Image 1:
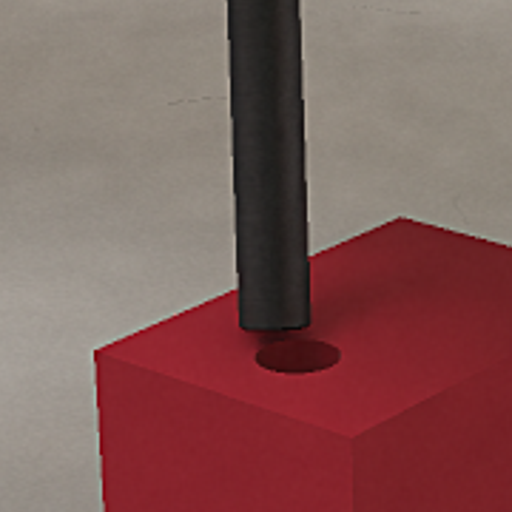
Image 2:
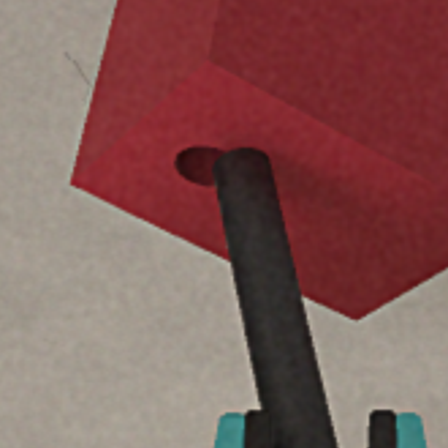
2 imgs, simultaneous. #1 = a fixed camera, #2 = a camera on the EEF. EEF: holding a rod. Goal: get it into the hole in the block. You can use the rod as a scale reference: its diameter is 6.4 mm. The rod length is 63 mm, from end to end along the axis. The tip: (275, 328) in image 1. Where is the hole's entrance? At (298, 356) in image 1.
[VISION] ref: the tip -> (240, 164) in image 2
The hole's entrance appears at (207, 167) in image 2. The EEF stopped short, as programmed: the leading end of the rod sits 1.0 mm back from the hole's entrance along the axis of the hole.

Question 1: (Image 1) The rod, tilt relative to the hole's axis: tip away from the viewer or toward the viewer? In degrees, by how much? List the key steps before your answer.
If it were straight, the rod would be seen about 67° from end-on
It's seen about 85° from end-on
Its rear end leans 85 - 67 = 18° away from the viewer, so its tip points toward the viewer
Final answer: Toward, 18°
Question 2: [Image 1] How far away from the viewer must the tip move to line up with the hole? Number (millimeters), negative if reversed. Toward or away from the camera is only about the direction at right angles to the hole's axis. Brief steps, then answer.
Image 1: tip at (275, 328), hole at (298, 356)
Image 2: tip at (240, 164), hole at (207, 167)
Let g be the gap along the axis, d the offset away from image 1's camera, and s the offset to the right in image 1
s ≈ -1.9 mm
In image 1 it looks 2.5 mm out along the axis: 0.92 g + 0.39 d = 2.5
In image 2 it looks 3.4 mm across the axis (right is positive): 0.96 d + 0.26 s = 3.4
Solving: g = 1.0 mm, d = 4.1 mm
Final answer: -4.1
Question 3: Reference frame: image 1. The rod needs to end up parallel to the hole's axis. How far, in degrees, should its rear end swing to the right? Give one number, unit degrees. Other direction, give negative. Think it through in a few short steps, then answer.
Tip at (275, 328)
20 mm back along its center line: (267, 99)
If it were straight, that would be at (267, 110)
The difference has a component of 0.4 px to the left
At about 11.66 px/mm, that's 0.4 / 11.66 = 0.0 mm
Its rear end leans asin(0.0 / 20) = 0° that way
Final answer: 0
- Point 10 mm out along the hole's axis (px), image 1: (294, 247)
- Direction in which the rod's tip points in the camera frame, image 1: [0.03, 1.00, 0.06]
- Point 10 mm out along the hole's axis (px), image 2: (194, 243)
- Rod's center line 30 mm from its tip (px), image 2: (294, 407)
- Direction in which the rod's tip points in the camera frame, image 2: [-0.20, -0.70, 0.69]
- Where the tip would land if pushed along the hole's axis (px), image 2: (241, 157)
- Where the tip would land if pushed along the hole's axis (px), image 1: (275, 338)
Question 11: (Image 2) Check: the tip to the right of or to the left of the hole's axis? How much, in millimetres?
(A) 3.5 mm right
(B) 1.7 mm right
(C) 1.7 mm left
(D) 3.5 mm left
A
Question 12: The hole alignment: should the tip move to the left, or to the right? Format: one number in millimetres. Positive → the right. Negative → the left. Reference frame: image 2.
-3.5
